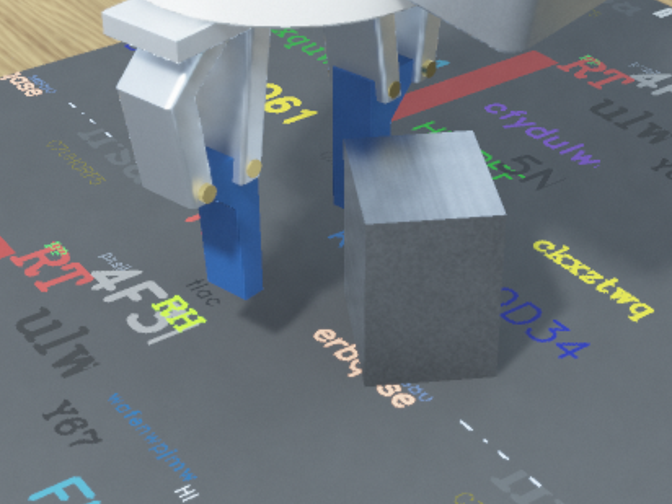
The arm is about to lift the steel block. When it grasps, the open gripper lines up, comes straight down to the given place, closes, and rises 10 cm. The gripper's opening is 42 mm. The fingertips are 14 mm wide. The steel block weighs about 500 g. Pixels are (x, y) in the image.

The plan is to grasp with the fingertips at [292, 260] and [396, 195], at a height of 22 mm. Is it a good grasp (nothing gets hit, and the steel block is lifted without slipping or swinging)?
No
